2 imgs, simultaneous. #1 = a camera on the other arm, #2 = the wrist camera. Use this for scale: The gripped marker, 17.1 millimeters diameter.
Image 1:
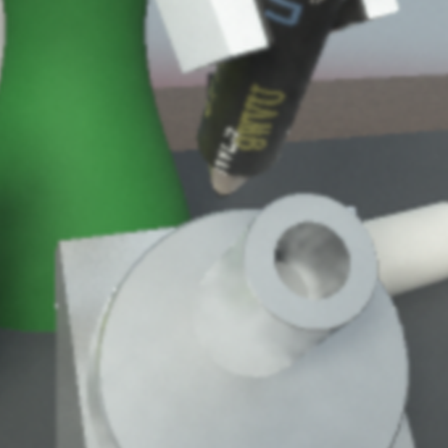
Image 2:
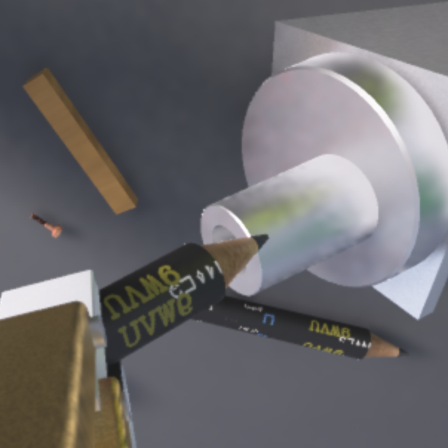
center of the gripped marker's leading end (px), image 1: [220, 196]
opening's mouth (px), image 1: [313, 260]
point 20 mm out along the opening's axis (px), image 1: [346, 229]
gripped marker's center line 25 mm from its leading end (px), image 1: [241, 135]
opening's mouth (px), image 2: [228, 251]
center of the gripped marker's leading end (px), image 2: [266, 236]
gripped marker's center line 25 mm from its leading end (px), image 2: [195, 276]
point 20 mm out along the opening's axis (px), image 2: [174, 276]
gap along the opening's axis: 0.3 mm
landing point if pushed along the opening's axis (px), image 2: [267, 236]
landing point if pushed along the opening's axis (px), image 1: [220, 196]
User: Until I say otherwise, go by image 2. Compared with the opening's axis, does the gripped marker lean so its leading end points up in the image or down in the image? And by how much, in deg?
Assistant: up, 3°
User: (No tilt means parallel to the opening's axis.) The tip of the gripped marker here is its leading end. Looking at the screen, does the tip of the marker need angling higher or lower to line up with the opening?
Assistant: Lower
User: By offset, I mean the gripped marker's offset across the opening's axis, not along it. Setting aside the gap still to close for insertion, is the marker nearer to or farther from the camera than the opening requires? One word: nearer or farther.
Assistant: nearer
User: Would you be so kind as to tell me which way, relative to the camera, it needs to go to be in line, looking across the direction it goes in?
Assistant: Away from the camera
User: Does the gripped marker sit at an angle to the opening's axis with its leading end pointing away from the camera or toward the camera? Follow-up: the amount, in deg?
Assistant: away, 9°
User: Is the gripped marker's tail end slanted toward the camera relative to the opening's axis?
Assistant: yes
